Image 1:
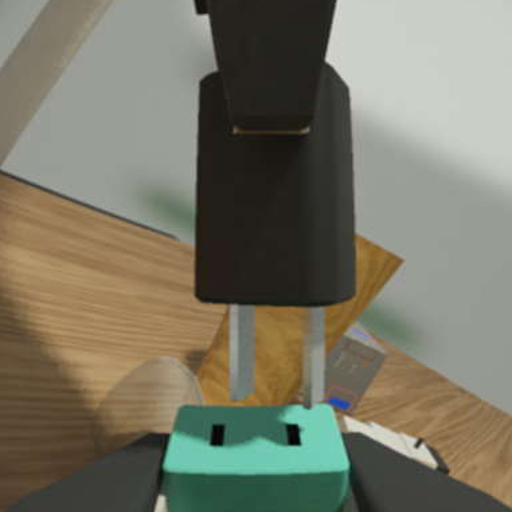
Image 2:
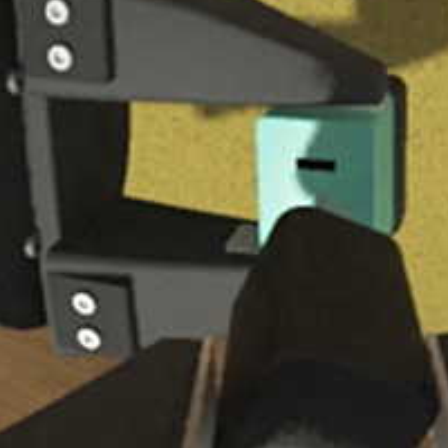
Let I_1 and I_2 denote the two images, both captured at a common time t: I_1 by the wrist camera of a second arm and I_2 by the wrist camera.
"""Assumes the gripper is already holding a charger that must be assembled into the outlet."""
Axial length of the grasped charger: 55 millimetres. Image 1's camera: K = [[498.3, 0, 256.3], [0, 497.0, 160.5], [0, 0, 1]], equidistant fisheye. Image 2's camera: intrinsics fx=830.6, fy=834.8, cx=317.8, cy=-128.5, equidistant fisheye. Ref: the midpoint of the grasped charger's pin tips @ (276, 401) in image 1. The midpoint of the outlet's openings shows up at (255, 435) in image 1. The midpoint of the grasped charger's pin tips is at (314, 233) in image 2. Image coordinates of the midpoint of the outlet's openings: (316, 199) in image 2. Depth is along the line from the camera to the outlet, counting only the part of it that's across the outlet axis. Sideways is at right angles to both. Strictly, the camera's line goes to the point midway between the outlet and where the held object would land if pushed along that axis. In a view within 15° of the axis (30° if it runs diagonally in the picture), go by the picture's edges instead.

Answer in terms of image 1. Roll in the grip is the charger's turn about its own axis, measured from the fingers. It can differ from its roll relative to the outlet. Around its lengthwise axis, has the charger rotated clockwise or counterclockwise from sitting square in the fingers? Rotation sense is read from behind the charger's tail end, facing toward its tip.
clockwise
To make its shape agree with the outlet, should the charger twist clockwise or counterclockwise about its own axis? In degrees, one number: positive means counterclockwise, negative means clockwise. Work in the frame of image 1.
+25
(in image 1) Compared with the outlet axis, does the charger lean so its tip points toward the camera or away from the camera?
toward
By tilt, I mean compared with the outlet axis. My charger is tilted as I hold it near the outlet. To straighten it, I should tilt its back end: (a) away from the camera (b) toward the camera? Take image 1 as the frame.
b
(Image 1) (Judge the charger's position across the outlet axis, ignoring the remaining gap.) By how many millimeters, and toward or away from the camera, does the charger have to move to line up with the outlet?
1.3 mm toward the camera.
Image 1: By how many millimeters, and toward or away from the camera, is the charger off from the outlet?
1.3 mm away from the camera.
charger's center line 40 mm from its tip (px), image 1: (276, 164)
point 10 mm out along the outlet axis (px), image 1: (255, 385)
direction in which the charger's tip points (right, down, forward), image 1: [0.00, 0.98, -0.21]
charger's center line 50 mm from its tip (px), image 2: (321, 422)
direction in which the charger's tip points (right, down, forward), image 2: [-0.02, -0.02, 1.00]
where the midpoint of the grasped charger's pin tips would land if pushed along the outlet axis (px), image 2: (322, 218)
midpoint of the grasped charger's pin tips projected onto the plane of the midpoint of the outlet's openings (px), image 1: (276, 431)
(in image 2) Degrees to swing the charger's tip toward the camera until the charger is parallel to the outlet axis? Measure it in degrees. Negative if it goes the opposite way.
+7
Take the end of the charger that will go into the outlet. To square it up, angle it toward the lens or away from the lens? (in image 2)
Toward the lens
